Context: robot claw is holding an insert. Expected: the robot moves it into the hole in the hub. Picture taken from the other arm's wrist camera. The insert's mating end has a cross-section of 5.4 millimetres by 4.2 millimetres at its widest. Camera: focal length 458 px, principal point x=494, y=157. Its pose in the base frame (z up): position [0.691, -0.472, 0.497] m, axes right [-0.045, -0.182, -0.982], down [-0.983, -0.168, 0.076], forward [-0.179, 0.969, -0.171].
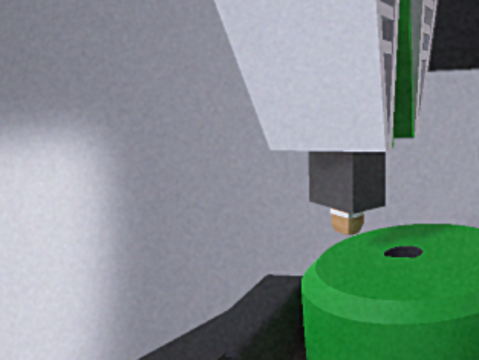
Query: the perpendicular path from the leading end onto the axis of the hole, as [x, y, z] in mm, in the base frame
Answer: [-0.5, -0.9, -9.1]

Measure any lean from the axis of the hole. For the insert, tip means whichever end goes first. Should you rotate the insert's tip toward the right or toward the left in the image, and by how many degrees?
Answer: Toward the right, 2°

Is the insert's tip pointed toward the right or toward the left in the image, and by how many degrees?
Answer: Toward the left, 2°

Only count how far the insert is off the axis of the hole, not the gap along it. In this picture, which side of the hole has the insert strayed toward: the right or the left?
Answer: It has strayed toward the left.

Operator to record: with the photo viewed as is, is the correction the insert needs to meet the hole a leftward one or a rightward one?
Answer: Rightward

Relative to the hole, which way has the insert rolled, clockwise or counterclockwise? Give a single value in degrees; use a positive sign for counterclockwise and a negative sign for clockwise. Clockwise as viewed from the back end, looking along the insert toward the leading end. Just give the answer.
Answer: -29

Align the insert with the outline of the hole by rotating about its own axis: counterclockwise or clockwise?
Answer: Counterclockwise

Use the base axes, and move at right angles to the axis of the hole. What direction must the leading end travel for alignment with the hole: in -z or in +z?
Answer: -z

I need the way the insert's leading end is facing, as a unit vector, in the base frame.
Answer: [-1.00, -0.01, 0.09]

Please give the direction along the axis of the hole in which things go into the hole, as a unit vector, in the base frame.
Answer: [-1.00, 0.00, 0.05]

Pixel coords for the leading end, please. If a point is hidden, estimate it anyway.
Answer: x=347, y=231

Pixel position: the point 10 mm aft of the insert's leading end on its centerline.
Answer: x=347, y=173

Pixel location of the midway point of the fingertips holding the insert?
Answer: x=352, y=142

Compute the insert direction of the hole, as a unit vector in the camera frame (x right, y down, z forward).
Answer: [-0.01, 0.99, 0.17]

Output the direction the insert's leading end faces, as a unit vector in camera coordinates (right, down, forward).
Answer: [-0.04, 0.99, 0.15]

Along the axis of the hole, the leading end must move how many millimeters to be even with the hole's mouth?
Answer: 4 mm

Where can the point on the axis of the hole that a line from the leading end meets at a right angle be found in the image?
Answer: x=402, y=230

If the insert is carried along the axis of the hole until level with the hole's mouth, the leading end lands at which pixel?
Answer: x=348, y=254
